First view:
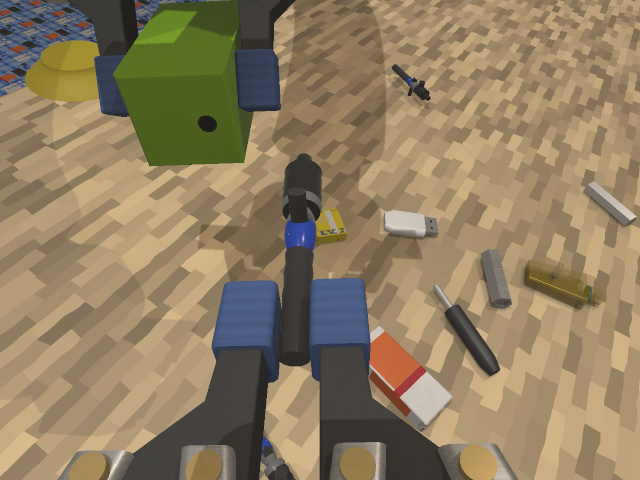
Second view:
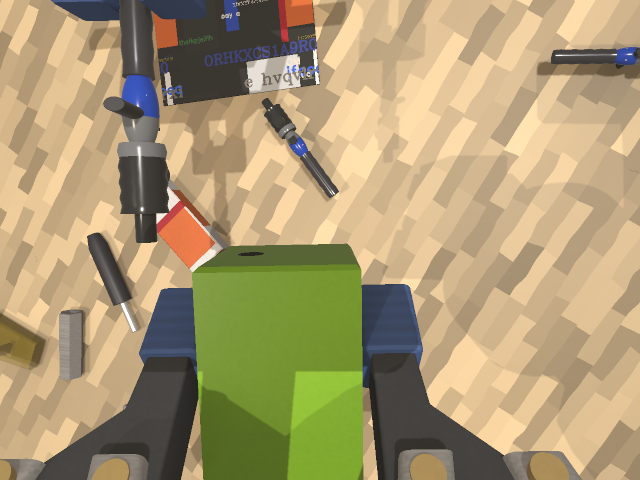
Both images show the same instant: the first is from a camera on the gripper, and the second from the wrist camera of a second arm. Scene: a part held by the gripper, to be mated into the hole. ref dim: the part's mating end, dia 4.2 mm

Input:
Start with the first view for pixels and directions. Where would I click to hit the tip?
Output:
(304, 159)

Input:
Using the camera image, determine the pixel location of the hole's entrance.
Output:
(207, 123)

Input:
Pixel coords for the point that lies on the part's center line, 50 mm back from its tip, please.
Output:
(296, 320)

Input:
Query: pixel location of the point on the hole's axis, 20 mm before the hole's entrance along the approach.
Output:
(191, 172)

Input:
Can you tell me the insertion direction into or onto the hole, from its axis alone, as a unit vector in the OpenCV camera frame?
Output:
[0.00, -0.73, 0.69]

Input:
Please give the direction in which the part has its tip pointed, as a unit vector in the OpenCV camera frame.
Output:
[0.01, -0.74, 0.67]

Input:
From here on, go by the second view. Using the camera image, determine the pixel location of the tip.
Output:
(146, 242)

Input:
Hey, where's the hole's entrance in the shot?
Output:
(251, 254)

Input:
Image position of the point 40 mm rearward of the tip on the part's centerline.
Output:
(137, 45)

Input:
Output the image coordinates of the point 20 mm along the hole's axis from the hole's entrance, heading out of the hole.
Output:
(246, 144)

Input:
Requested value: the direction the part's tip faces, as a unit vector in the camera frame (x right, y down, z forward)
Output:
[0.01, 1.00, 0.10]

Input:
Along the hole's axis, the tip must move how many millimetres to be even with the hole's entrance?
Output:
1.3 mm

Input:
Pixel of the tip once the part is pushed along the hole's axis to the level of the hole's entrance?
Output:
(147, 248)

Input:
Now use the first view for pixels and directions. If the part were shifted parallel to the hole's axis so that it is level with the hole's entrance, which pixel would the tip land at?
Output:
(304, 156)

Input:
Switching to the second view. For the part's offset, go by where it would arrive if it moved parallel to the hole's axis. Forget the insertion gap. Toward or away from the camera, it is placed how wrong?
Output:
Too far away from the camera

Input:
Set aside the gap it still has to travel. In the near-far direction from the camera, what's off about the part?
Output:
It's too far from the camera.

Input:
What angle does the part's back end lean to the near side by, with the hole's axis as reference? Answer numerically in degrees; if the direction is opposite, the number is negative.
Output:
-1

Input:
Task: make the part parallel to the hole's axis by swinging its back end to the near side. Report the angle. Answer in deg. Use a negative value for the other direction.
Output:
1

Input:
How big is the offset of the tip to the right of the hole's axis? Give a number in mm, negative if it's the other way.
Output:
-19.7

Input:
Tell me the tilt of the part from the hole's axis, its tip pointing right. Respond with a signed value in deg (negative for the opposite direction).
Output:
-1
